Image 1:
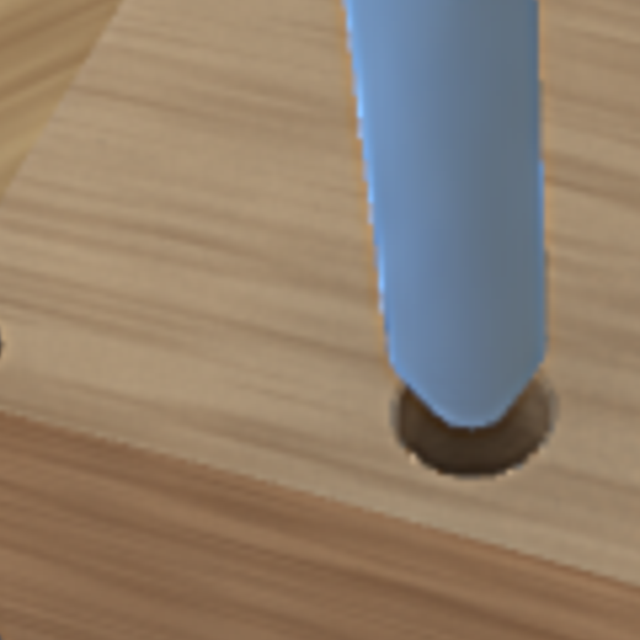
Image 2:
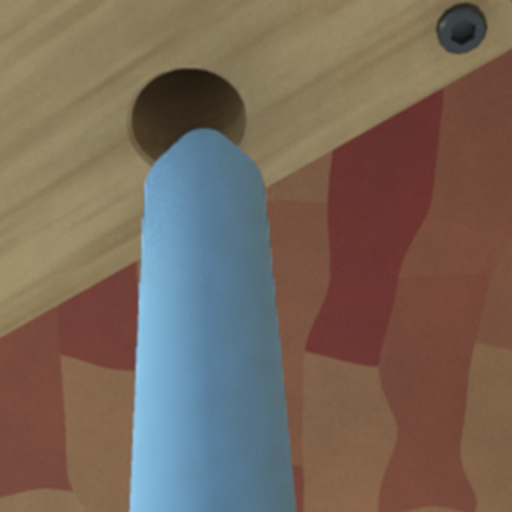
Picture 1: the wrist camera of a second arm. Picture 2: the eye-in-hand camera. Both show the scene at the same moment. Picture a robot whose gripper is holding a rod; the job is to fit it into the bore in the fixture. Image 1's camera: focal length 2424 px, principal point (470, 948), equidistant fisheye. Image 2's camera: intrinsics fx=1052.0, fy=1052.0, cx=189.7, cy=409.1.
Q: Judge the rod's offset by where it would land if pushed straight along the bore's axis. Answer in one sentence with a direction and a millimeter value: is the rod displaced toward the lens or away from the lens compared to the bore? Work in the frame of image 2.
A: It is displaced 1.1 mm away from the lens.
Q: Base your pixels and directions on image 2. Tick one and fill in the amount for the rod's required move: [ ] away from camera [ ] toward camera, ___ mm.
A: Toward camera, 1.1 mm
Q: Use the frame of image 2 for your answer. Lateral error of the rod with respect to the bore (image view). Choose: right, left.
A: Right
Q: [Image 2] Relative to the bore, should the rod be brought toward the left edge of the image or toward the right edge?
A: It should be brought toward the left edge.
